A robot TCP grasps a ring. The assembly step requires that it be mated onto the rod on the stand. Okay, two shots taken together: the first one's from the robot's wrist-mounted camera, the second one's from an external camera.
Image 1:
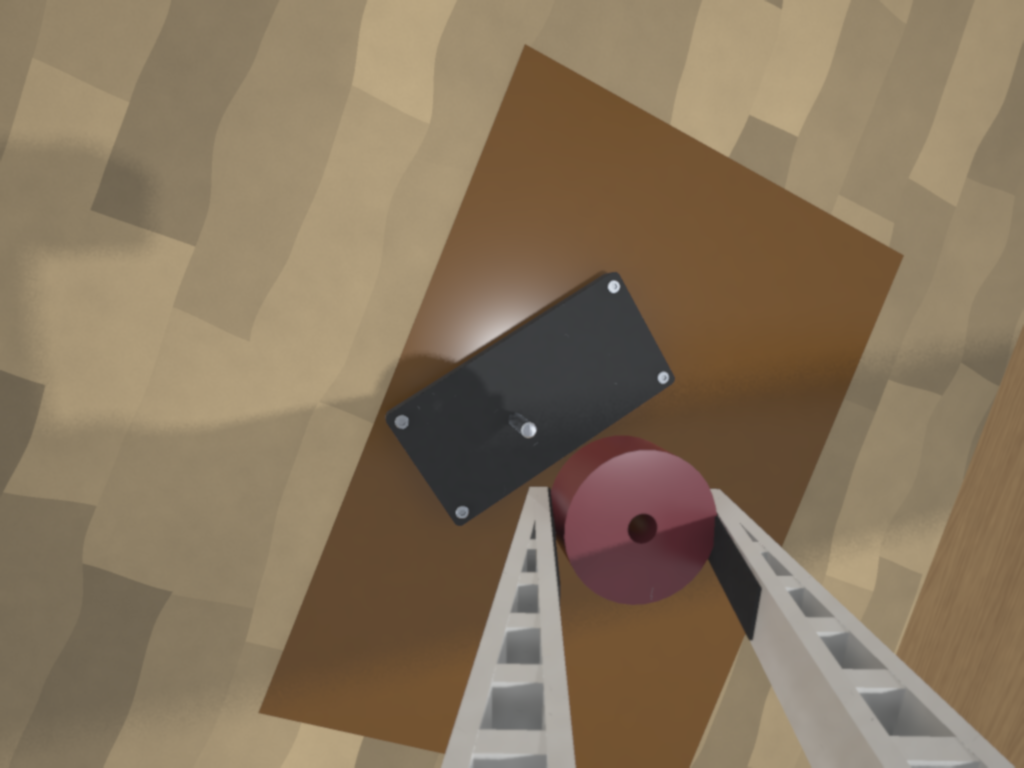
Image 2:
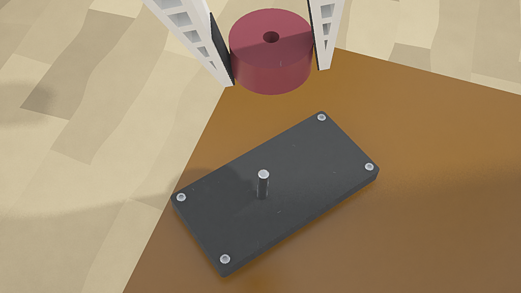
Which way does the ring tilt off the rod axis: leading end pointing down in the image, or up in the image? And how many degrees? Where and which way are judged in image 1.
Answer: 0°
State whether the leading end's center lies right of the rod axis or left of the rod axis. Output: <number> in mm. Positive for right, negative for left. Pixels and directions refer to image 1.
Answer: -0.2
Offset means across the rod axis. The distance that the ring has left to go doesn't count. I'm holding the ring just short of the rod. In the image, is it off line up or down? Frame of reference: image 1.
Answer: down
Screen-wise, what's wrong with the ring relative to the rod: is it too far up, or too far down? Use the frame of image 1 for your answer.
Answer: It's too far down on the screen.
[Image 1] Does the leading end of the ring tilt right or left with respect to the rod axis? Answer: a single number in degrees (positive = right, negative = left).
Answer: 3
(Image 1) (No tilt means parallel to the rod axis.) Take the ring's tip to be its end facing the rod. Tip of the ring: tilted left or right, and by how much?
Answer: Right by 3°
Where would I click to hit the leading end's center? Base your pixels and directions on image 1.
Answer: (617, 504)
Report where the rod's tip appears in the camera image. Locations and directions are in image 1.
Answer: (529, 430)
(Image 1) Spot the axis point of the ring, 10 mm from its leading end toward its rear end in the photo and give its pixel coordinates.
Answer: (632, 519)
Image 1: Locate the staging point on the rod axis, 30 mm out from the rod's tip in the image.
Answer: (550, 447)
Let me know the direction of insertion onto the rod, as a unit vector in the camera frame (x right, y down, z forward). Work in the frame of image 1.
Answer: [-0.21, -0.11, 0.97]
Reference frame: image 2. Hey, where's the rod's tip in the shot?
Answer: (263, 173)
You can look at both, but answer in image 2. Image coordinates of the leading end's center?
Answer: (271, 64)
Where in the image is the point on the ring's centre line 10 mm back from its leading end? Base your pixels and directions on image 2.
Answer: (271, 47)
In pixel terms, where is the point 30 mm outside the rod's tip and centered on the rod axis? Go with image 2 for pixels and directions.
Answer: (265, 142)
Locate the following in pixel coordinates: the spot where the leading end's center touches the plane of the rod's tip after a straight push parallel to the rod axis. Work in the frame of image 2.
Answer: (263, 175)
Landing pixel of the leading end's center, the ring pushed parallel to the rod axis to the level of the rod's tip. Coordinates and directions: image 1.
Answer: (528, 433)
